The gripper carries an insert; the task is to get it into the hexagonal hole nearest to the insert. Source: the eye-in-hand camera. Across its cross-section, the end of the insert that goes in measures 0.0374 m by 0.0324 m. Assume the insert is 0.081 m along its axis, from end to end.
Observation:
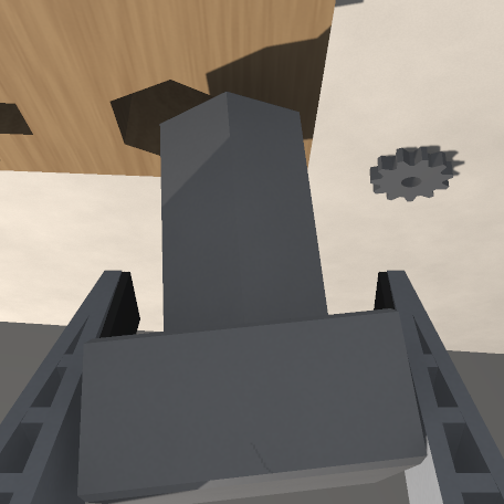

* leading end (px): (232, 137)
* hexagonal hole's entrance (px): (179, 126)
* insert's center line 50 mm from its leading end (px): (248, 332)
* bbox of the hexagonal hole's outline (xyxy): [111, 82, 240, 162]
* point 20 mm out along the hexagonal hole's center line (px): (172, 191)
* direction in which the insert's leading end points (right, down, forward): [-0.11, -0.90, 0.43]
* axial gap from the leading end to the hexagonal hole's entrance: 9.5 mm
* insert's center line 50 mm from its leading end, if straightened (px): (220, 334)
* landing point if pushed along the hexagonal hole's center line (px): (234, 106)
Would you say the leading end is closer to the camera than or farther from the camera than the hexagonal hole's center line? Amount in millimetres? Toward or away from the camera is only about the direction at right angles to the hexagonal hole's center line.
closer, 11.5 mm
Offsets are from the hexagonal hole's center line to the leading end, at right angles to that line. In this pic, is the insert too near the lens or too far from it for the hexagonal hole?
Too near
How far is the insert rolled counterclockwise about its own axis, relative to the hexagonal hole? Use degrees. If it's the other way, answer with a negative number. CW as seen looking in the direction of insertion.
3
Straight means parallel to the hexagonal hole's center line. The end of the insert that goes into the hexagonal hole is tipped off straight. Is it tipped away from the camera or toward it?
away
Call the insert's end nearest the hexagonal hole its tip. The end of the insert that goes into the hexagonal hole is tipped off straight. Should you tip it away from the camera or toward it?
toward
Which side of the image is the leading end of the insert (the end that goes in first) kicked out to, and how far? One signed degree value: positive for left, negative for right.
7°
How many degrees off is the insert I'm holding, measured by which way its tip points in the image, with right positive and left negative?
-7°
